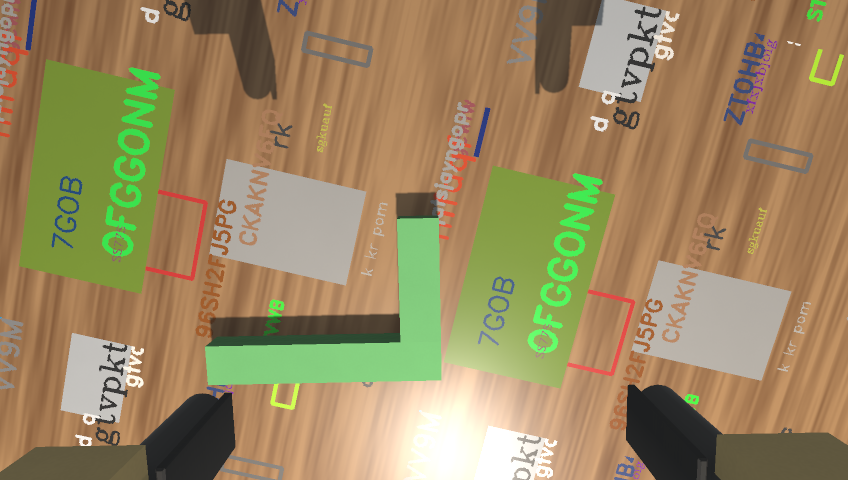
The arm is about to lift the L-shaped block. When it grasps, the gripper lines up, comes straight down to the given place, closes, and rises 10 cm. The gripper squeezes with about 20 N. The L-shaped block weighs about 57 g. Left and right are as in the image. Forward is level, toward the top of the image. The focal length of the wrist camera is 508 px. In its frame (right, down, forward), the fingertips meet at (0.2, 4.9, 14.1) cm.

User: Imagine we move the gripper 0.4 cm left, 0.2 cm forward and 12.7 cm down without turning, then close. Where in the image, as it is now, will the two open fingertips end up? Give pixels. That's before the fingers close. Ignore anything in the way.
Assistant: (315, 299) and (523, 295)

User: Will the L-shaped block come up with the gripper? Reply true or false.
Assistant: true

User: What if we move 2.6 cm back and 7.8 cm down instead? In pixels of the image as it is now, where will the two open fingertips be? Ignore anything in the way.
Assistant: (303, 389) and (552, 384)

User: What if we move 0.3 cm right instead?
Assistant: (243, 417) and (635, 410)

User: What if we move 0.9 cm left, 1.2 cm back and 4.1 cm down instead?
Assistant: (252, 396) and (553, 390)

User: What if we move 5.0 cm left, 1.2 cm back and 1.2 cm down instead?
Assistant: (86, 438) and (442, 431)
